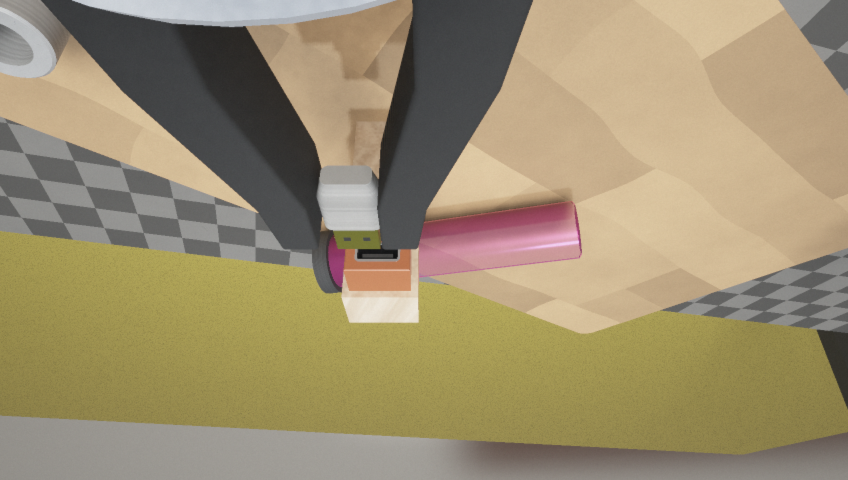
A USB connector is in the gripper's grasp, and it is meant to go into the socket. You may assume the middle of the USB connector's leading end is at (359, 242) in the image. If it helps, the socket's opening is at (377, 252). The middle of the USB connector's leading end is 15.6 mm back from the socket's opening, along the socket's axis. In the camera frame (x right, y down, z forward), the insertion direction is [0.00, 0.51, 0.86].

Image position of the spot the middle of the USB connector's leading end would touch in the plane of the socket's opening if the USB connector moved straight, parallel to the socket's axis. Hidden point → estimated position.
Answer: (364, 268)

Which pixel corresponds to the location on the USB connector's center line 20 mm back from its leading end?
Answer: (351, 202)

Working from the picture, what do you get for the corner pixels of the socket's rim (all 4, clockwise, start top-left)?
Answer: (357, 244), (398, 244), (397, 259), (356, 259)

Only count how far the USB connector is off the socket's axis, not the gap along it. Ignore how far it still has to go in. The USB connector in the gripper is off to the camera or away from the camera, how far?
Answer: To the camera, 4.9 mm.

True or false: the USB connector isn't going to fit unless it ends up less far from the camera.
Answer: False

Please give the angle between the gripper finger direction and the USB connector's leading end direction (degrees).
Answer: 0

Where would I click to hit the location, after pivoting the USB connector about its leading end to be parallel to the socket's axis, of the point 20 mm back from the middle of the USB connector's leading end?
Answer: (351, 202)

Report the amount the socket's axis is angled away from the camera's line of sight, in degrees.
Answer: 30

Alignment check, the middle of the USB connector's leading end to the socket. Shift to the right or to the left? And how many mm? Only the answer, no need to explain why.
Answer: 4.7 mm right

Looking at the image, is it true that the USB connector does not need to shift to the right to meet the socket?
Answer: No

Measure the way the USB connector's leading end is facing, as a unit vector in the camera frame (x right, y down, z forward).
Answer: [0.00, 0.51, 0.86]
